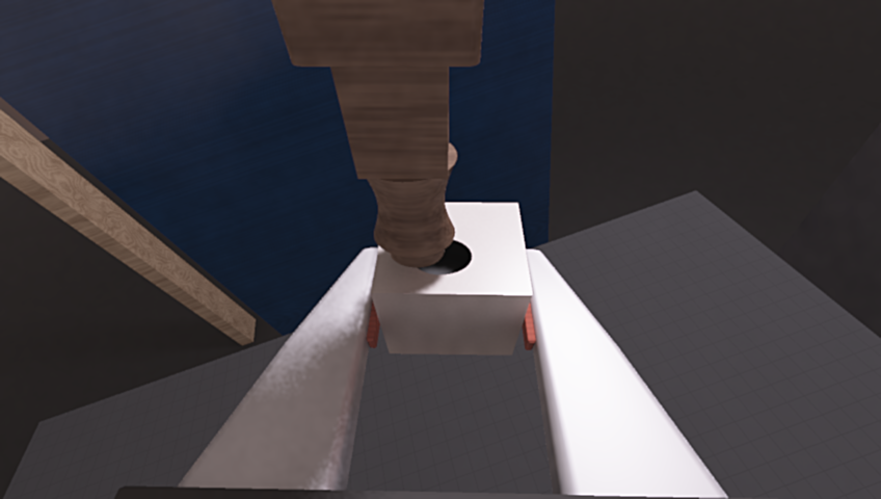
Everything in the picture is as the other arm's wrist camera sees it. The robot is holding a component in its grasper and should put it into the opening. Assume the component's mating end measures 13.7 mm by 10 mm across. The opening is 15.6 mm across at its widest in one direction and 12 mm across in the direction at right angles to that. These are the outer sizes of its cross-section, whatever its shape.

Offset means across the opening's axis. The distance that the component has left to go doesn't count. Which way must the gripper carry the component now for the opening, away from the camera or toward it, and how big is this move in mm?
Toward the camera, 1.3 mm.
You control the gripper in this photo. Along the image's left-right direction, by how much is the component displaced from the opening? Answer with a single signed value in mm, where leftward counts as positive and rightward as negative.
+6.1 mm
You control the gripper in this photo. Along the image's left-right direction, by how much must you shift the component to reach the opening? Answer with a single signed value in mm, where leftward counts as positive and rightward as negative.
-6.1 mm
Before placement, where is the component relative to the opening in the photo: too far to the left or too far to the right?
It's too far to the left.
